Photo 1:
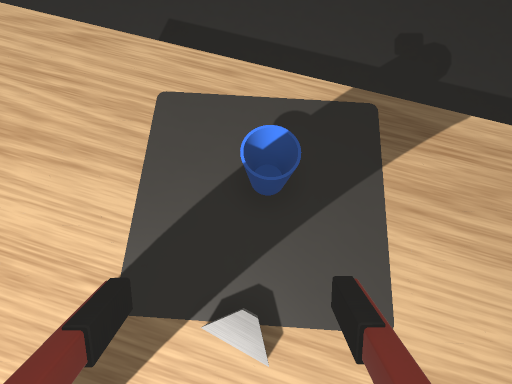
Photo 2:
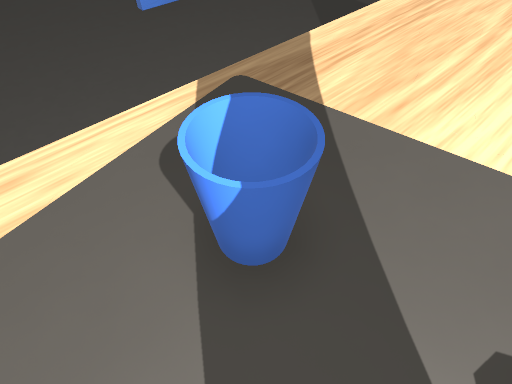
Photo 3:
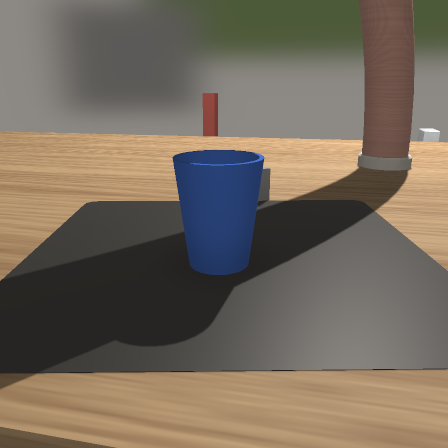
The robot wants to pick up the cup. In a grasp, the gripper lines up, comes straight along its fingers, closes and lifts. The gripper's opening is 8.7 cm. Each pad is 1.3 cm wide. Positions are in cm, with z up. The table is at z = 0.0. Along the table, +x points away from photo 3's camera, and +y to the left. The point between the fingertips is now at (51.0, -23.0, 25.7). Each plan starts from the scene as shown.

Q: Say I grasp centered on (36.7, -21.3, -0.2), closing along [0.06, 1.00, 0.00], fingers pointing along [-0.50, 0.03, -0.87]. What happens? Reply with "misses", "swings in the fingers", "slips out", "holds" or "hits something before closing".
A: hits something before closing

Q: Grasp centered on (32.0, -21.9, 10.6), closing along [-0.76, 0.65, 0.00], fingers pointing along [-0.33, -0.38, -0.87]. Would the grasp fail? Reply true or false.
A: true

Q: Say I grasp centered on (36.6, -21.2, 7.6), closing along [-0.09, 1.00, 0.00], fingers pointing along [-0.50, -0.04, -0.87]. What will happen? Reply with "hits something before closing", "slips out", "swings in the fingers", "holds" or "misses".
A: holds

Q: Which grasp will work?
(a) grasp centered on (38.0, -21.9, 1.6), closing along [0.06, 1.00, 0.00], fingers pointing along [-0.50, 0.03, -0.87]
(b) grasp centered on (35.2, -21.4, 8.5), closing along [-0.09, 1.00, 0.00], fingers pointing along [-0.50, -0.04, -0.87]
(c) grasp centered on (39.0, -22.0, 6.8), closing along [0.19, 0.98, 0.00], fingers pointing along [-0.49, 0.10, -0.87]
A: (b)

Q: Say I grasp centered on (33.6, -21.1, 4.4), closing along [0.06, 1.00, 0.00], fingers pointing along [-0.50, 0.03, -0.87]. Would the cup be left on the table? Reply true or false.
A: false
